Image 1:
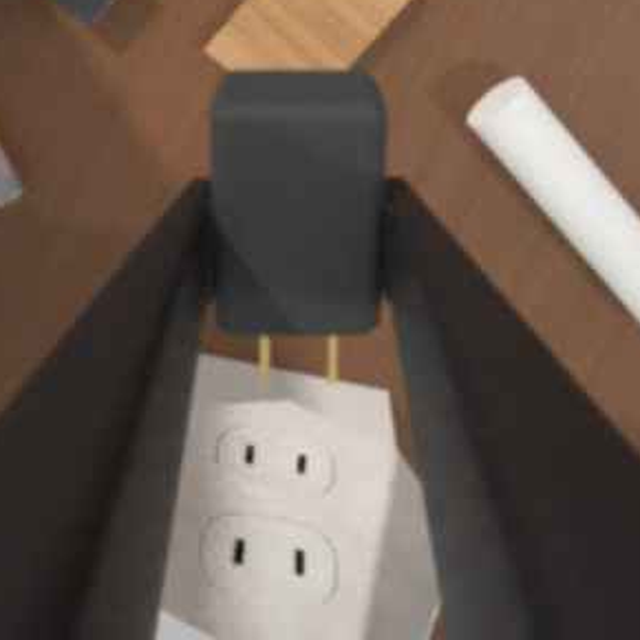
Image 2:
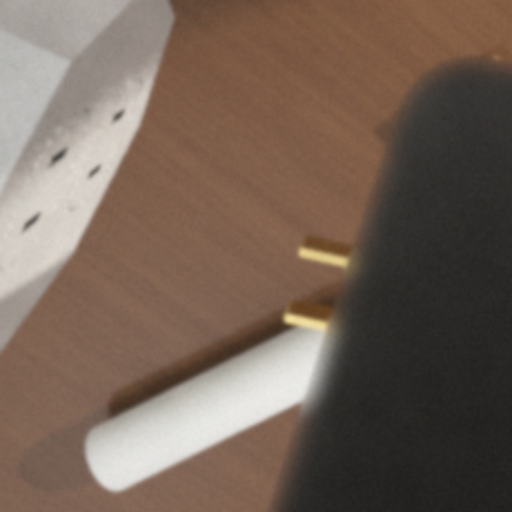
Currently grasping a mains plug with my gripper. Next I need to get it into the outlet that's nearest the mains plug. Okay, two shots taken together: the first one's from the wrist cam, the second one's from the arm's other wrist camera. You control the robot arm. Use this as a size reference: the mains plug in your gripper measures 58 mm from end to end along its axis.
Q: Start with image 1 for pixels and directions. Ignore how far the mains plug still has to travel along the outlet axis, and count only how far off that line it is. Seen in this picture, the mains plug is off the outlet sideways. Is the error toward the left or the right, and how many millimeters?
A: Toward the left, 3.6 mm

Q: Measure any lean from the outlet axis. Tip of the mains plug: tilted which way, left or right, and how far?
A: 12° to the right

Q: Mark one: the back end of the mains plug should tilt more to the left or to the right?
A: right

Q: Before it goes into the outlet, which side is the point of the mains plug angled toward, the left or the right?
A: It's angled toward the right.

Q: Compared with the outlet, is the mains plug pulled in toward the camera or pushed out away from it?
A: Pulled in

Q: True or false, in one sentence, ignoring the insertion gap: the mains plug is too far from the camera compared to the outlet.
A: False, it is not too far from the camera.

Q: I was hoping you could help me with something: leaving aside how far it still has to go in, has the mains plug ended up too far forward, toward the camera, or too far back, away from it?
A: forward

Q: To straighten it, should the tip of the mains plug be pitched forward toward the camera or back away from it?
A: The tip should be pitched forward toward the camera.
